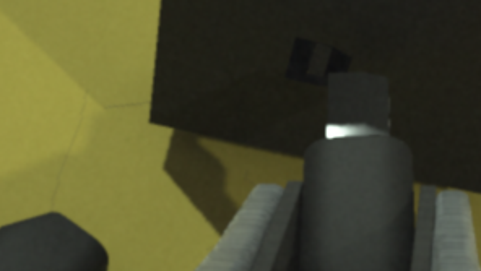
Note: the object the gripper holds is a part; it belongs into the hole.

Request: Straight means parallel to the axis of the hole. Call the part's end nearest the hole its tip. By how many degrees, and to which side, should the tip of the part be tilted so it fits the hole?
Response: 5.4° to the right
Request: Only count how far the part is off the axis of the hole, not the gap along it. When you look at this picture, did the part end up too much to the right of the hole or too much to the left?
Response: right
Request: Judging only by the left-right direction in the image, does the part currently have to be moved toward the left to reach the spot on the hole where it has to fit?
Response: Yes
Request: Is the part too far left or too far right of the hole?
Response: right
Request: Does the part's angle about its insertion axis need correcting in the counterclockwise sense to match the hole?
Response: No.
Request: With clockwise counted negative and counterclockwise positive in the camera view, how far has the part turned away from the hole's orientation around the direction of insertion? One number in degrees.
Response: +17.2°
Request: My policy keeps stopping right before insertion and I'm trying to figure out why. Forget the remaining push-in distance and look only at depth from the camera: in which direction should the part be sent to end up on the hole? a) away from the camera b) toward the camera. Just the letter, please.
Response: a
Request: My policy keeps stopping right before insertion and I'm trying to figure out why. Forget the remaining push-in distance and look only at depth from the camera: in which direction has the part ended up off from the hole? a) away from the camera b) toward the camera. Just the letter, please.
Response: b
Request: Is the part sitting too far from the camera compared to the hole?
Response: No
